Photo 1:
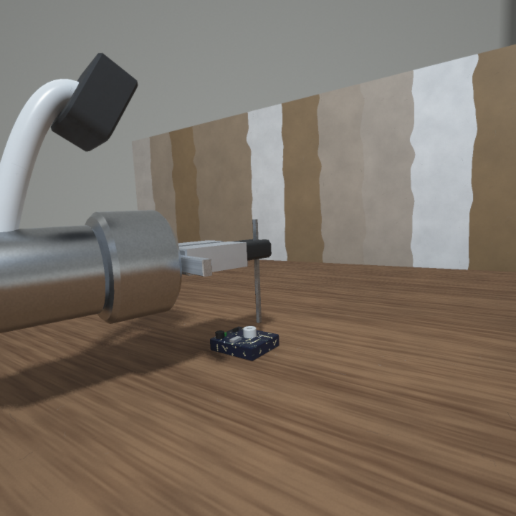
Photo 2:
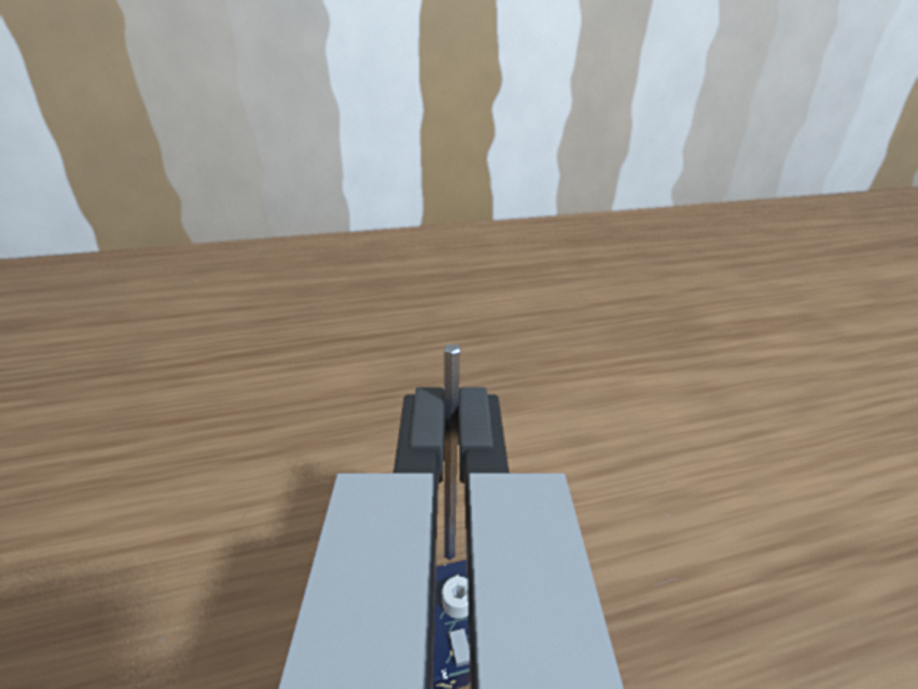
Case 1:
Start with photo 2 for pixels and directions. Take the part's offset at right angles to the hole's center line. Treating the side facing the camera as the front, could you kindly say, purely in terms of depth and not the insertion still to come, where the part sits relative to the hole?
Behind it
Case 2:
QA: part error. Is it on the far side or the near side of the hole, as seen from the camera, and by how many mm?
Far side, 11.9 mm
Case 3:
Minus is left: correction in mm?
3.0 mm
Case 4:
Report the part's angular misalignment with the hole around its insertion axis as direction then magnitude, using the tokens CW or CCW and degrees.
CW 14.0
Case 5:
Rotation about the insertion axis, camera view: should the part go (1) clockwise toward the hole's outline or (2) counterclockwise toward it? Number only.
2
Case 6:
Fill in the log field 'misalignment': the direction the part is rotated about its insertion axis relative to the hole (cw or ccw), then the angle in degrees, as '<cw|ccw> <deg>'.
cw 14.0
